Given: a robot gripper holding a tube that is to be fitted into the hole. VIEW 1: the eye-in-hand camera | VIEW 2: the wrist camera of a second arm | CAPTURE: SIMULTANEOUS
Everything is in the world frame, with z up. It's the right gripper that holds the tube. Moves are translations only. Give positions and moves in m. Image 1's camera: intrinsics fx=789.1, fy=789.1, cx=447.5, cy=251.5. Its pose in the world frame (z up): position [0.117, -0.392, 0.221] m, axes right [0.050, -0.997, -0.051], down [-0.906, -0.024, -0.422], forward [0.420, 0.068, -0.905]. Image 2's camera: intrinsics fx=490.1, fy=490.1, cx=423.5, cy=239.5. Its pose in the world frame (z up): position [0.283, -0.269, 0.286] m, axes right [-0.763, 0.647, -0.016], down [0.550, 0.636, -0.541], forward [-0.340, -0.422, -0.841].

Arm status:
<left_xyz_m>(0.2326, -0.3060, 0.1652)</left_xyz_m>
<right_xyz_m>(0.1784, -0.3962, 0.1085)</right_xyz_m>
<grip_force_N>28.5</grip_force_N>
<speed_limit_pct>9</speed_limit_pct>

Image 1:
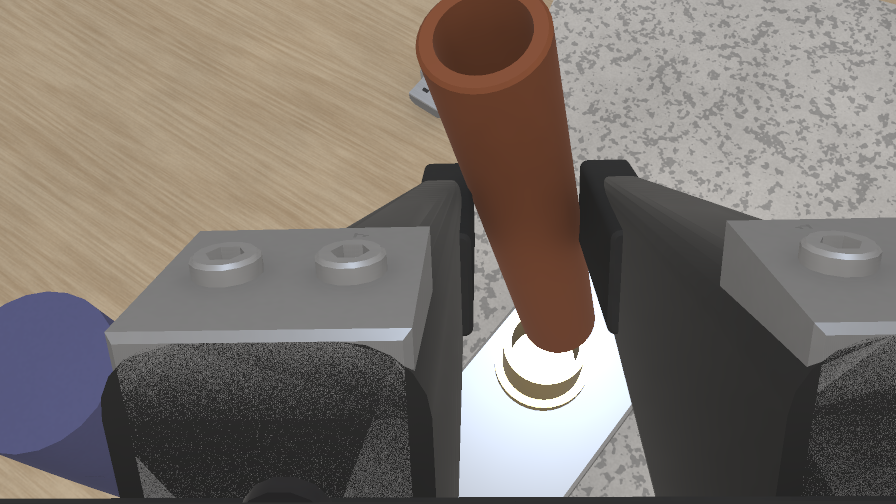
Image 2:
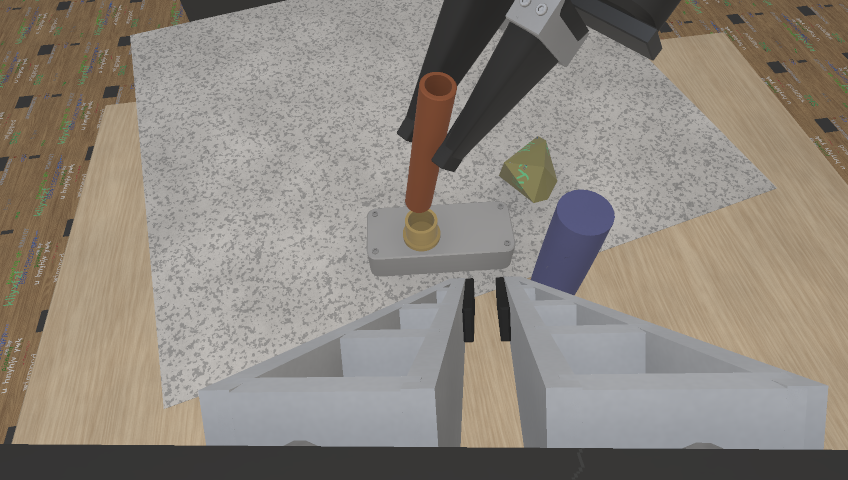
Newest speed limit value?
9%
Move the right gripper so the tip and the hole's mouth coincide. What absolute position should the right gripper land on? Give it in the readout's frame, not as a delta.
(0.1783, -0.3945, 0.0913)
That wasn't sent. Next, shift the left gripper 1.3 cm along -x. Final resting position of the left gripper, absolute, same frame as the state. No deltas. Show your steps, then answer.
Now at (0.2326, -0.3060, 0.1652)
Move by (-0.0130, 0.0000, 0.0000)
x: 0.2326 - 0.0130 = 0.2196
y: -0.3060 + 0.0000 = -0.3060
z: 0.1652 + 0.0000 = 0.1652
Answer: (0.2196, -0.3060, 0.1652)
